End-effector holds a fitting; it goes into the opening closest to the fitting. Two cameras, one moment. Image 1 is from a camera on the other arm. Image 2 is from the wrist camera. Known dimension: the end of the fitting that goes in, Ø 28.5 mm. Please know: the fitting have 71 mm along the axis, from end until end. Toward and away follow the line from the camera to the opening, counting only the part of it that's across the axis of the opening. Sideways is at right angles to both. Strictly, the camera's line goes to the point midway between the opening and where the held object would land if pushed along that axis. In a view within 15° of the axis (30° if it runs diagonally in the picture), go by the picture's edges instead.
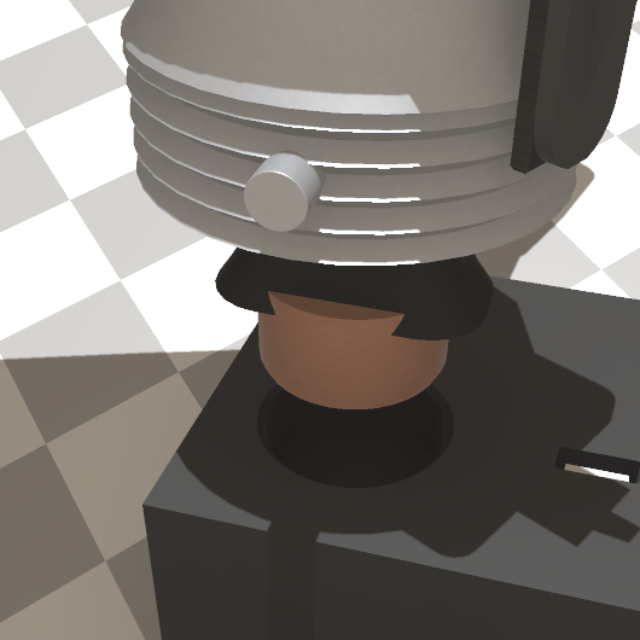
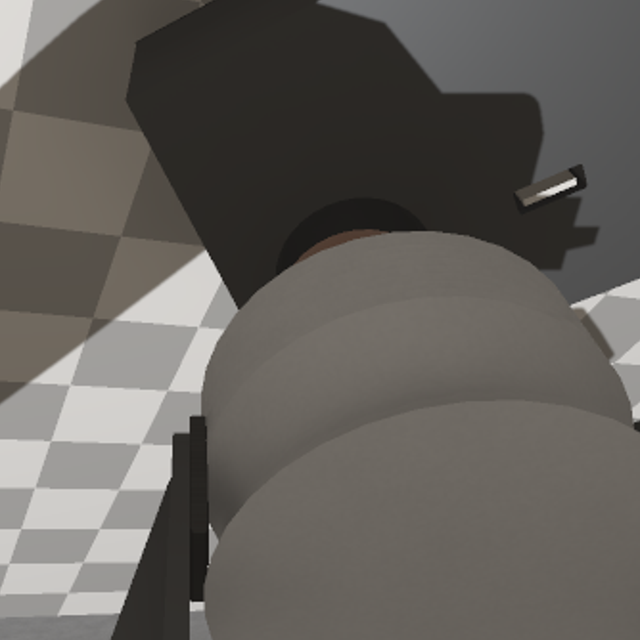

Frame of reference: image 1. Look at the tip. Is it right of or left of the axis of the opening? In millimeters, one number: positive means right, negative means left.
-0.6

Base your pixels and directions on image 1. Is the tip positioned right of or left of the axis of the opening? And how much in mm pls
0.6 mm left

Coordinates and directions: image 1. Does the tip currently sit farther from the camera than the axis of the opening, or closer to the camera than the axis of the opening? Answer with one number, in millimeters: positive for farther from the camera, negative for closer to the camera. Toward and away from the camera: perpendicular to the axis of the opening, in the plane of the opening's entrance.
1.8

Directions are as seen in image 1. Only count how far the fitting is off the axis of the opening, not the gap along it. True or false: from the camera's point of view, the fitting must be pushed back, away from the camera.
False
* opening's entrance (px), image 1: (355, 418)
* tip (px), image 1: (353, 353)
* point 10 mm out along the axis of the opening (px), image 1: (357, 368)
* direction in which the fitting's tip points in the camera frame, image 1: [-0.04, 0.82, 0.57]
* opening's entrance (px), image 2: (354, 272)
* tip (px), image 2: (355, 297)
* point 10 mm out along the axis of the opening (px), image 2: (363, 297)
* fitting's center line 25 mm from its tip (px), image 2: (379, 374)
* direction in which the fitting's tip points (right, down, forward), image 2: [0.00, -0.60, 0.80]
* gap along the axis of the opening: 11.5 mm
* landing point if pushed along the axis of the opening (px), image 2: (346, 267)
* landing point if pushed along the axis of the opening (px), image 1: (352, 411)

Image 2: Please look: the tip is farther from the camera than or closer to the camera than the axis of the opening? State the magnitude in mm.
1.5 mm closer

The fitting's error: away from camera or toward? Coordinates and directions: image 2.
Toward the camera.
